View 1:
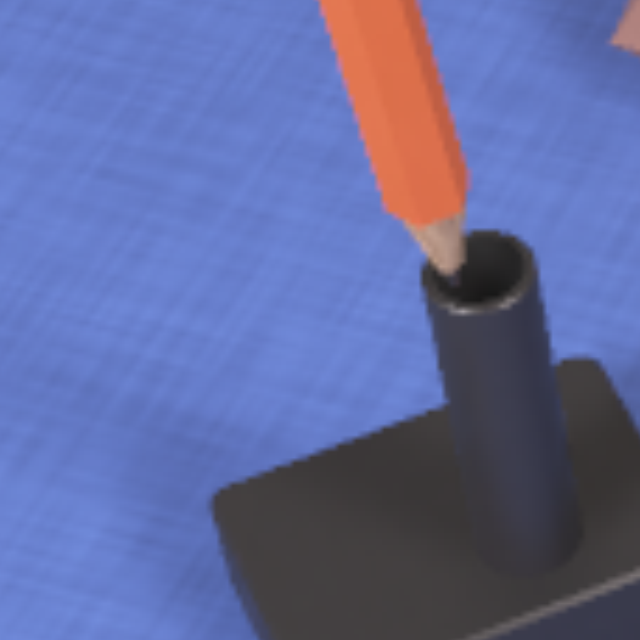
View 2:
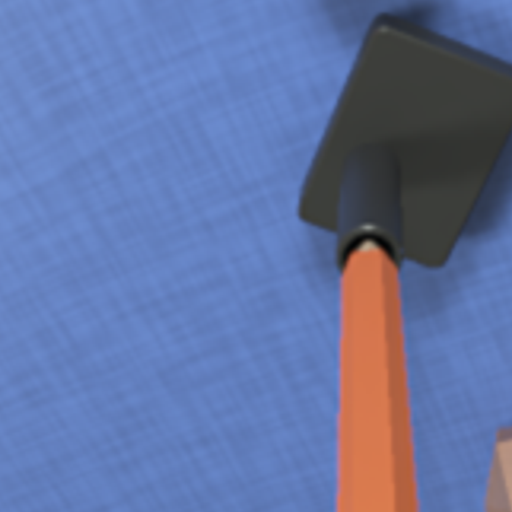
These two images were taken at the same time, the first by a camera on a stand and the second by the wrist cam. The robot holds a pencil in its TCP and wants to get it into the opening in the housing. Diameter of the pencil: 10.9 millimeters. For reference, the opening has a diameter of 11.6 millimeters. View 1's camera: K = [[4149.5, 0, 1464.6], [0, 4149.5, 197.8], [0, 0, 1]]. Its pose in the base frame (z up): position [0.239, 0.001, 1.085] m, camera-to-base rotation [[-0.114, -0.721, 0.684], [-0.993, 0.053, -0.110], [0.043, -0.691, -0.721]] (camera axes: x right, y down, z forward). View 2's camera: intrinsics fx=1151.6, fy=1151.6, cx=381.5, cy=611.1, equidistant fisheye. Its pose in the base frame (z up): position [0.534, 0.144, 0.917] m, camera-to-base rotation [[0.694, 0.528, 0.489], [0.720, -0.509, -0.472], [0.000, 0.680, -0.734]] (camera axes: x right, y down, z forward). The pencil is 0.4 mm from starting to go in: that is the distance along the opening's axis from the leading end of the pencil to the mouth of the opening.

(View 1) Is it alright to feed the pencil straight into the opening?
Not yet. Swing the pencil's rear end 4 deg right, pivoting on its leading end. Move the pencil 0.3 cm right and 0.2 cm to the far side. Then guide it straight in.
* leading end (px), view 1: (455, 284)
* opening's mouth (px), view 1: (478, 269)
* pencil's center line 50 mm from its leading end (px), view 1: (371, 10)
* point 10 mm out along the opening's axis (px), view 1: (468, 215)
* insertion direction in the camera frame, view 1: [-0.04, 0.69, 0.72]
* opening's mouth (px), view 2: (369, 257)
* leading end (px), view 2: (368, 242)
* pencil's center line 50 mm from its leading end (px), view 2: (372, 343)
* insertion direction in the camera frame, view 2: [0.00, -0.68, 0.73]
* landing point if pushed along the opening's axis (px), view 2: (368, 241)
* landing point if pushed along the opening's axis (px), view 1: (456, 286)
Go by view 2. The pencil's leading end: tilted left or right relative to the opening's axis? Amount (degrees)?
left, 1 deg
